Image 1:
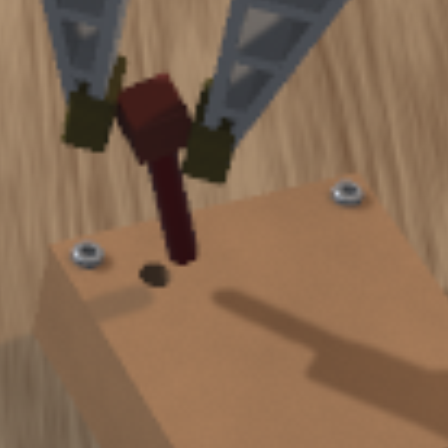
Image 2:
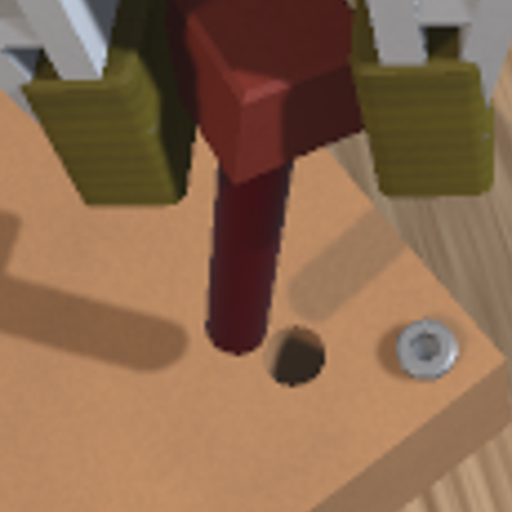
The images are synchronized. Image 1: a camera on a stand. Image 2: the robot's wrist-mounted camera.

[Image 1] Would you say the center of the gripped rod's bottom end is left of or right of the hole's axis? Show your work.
Bottom at [183, 252], hole at [155, 275]
Gap along the axis ≈ 7.8 mm
Pushed straight in, it lands at [176, 281]
Its miss has a component of 21.9 px right
Scale that way ≈ 5.38 px/mm
Offset = 21.9 / 5.38 = 4.1 mm
So: Right
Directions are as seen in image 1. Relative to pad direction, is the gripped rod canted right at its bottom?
Yes
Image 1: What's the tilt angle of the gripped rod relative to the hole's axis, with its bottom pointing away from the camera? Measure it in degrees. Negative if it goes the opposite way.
9
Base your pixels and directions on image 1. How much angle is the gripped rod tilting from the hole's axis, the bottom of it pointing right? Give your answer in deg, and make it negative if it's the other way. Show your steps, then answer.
Bottom at [183, 252]
30 mm back along its center line: [160, 149]
If it were straight, that would be at [209, 136]
The difference has a component of 45.5 px left
At about 5.61 px/mm, that's 45.5 / 5.61 = 8.1 mm
Its top leans asin(8.1 / 30) = 16° that way, so its bottom points right
So: 16
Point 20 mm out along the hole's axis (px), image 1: [172, 199]
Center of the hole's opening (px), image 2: [294, 355]
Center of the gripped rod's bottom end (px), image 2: [236, 327]
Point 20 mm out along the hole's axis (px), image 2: [250, 283]
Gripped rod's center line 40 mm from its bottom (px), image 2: [270, 48]
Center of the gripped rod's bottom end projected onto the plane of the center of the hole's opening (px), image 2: [254, 353]
